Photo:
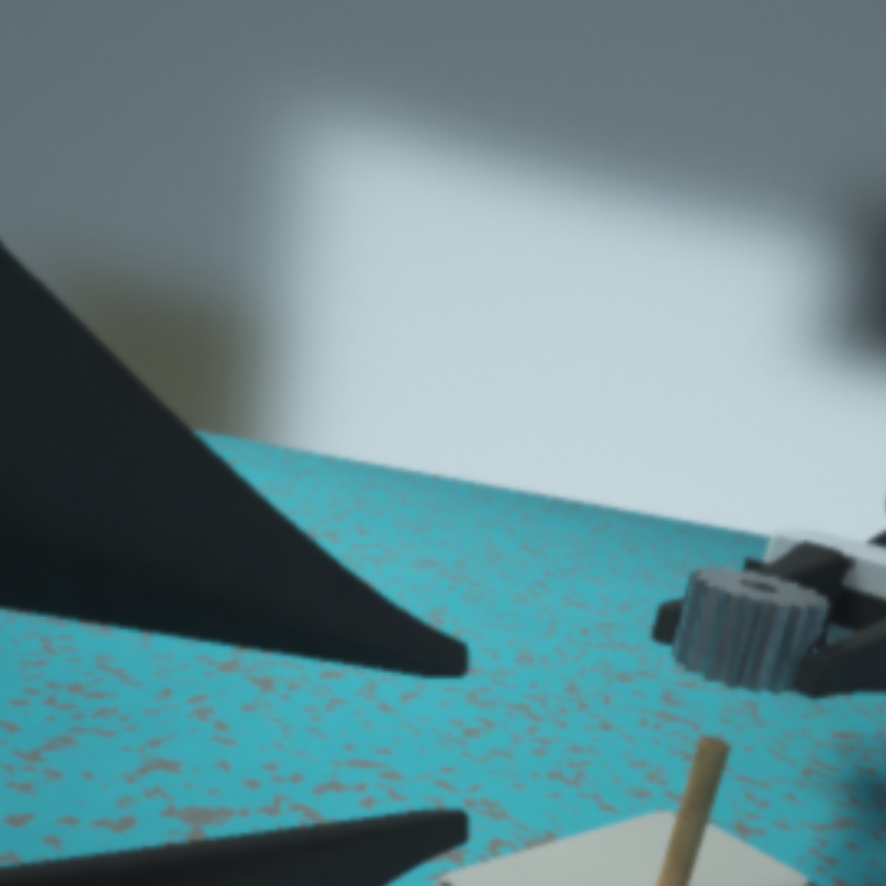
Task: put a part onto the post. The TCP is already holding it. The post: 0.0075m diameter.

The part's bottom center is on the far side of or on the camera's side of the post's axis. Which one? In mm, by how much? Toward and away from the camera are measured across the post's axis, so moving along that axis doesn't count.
Unclear from this view: somewhere between 6.0 mm to the camera's side and 5.0 mm to the far side. A closer look or another angle would help.
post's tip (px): (715, 741)
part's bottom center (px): (736, 669)
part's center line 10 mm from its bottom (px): (748, 626)
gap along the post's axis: 17.5 mm
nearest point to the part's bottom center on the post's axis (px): (737, 669)
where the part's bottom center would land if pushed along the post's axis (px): (714, 741)
